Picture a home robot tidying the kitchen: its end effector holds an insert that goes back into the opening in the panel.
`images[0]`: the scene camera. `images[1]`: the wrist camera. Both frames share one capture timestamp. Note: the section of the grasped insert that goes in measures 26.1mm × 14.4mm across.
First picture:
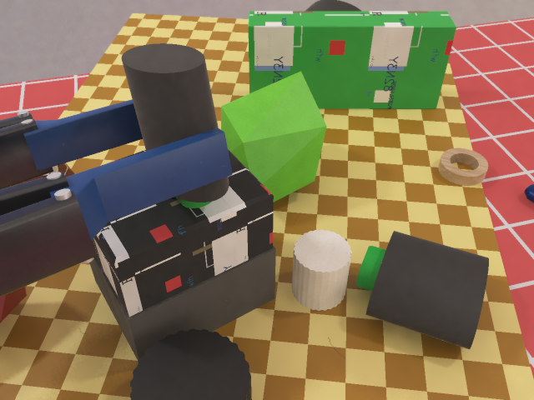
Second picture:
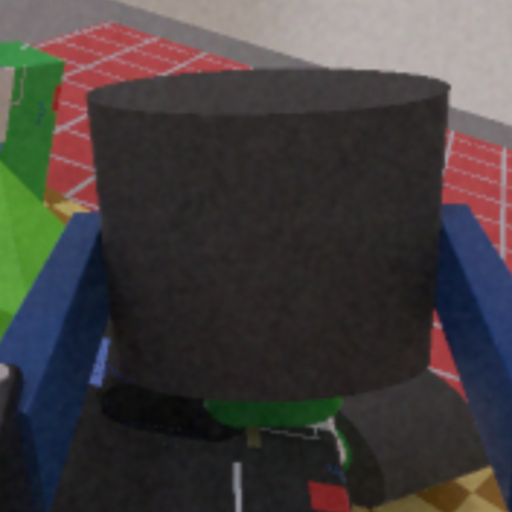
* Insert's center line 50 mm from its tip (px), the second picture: [268, 152]
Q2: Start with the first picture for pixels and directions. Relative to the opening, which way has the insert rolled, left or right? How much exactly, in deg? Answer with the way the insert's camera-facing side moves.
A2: Left, 3°
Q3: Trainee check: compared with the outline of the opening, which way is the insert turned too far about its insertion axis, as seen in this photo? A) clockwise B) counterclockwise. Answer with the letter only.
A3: A
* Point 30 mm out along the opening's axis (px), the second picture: [208, 267]
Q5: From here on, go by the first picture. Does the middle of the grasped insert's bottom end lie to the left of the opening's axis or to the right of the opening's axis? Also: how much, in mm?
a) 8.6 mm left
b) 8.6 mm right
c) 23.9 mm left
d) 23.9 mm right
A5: b
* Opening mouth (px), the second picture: [172, 408]
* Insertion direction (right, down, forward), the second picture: [-0.25, 0.86, 0.44]
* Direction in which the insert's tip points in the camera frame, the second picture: [0.03, 0.89, 0.46]
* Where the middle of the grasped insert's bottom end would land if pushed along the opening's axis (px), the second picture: [269, 419]
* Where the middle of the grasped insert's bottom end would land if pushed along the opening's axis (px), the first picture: [194, 201]
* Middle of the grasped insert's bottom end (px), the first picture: [193, 195]
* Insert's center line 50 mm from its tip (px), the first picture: [167, 83]
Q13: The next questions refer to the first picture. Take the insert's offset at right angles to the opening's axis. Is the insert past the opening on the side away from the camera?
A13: No
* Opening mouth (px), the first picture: [171, 179]
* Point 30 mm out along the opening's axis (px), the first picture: [163, 124]
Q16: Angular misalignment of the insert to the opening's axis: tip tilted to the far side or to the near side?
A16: Near side
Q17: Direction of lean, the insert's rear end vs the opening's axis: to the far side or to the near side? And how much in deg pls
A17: Far side, 15°
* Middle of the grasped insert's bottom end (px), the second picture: [273, 404]
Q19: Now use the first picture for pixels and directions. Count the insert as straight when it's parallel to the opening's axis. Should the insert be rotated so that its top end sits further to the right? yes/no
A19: yes
